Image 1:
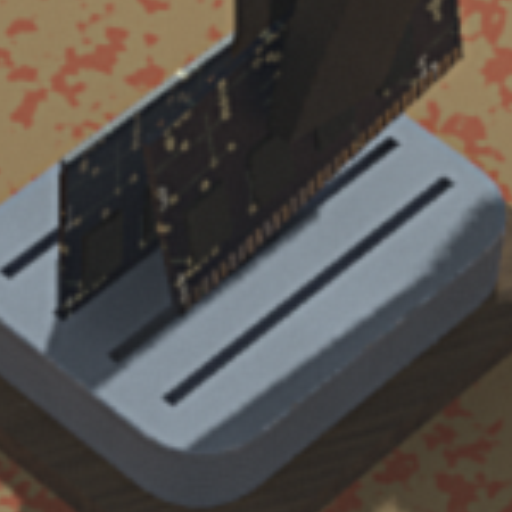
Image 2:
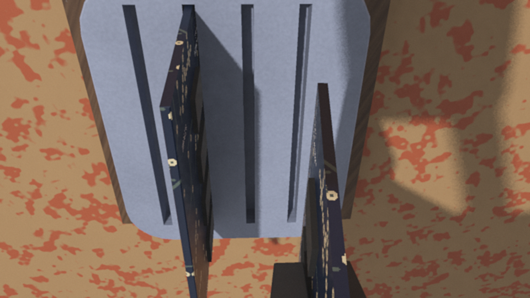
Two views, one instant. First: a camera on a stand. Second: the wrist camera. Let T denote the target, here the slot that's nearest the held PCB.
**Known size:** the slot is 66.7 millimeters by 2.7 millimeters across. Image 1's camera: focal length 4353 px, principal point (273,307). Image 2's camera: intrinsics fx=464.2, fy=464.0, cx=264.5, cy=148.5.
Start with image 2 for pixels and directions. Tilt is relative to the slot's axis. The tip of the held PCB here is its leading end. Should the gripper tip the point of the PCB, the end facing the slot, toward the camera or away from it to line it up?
Away from it

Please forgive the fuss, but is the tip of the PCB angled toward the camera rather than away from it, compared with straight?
Yes

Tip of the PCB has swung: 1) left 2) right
2

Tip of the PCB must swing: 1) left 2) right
1
